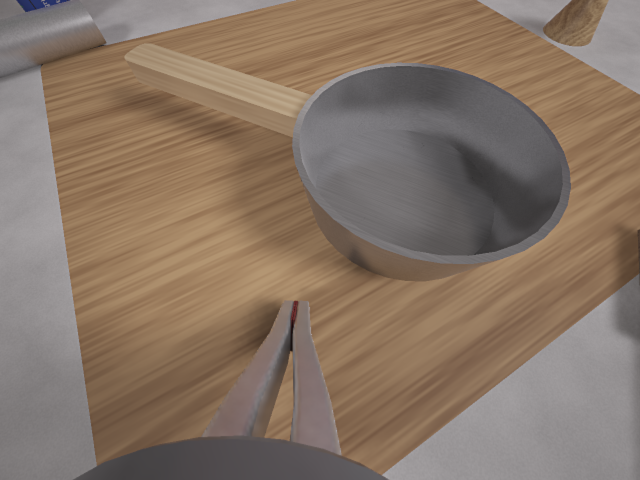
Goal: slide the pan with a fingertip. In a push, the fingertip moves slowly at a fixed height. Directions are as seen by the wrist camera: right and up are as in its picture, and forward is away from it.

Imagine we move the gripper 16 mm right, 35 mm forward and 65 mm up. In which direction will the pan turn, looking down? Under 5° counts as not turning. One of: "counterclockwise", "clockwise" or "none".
clockwise
